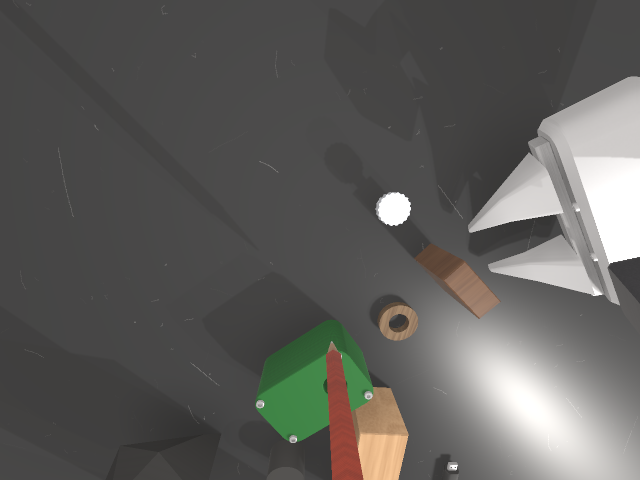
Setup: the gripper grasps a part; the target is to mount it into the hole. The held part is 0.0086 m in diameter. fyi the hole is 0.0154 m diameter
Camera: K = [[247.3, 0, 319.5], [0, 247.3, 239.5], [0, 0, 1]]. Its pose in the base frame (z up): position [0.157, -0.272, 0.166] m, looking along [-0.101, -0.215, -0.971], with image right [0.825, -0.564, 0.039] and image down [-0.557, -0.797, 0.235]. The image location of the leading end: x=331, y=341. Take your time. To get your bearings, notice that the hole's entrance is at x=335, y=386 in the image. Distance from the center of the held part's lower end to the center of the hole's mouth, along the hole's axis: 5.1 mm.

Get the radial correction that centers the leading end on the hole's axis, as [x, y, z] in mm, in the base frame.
[-18.0, -31.6, 0.0]
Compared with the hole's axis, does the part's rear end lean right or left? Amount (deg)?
left, 0.6°
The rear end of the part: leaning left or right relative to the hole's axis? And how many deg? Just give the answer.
left, 0.6°
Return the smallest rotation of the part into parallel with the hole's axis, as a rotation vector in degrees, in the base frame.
[12, -6, 0]
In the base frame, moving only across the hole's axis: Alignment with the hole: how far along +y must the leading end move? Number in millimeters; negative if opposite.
-31.6
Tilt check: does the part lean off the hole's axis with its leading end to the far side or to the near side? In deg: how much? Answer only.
far side, 13.7°
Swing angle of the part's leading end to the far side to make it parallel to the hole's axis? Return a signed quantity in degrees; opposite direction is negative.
-13.7
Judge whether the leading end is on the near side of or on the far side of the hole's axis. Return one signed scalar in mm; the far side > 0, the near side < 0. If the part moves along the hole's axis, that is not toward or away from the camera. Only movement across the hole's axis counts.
-36.3
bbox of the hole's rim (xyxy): [322, 376, 346, 396]
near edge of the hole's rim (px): x=333, y=376
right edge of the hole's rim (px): x=346, y=384
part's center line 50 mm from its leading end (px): x=337, y=396
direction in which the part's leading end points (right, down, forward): [0.00, 0.00, 1.00]
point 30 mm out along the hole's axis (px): x=340, y=433
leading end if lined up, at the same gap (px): x=335, y=393
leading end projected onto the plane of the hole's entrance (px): x=330, y=336
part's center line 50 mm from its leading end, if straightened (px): x=342, y=424
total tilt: 13.8°
